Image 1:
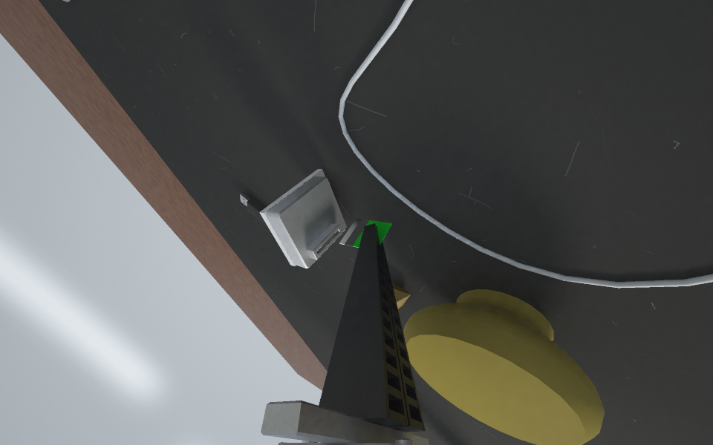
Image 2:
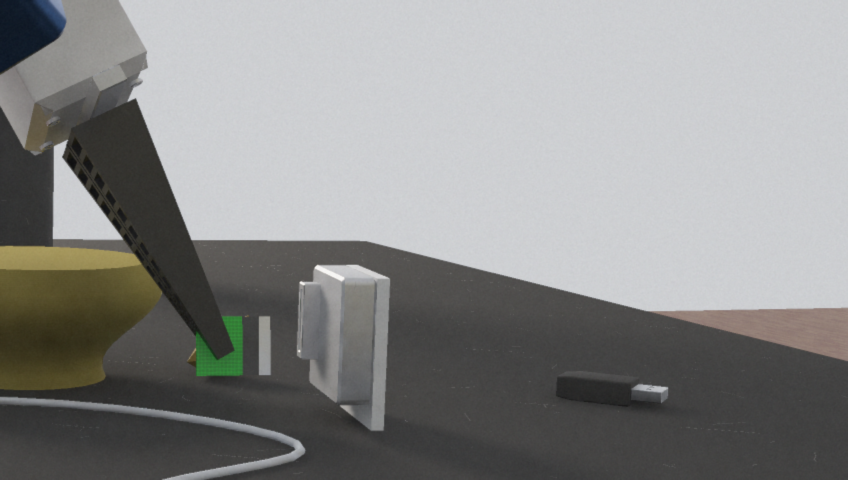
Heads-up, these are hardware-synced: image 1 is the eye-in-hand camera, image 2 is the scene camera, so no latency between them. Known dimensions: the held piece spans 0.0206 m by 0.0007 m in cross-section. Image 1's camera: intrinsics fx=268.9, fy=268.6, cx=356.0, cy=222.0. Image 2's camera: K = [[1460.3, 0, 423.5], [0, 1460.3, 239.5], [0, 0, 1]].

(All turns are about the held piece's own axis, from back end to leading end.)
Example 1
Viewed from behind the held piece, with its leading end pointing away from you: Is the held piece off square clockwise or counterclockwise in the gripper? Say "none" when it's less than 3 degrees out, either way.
Clockwise
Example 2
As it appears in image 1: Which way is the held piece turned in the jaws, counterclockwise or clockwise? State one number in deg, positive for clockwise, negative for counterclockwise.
6
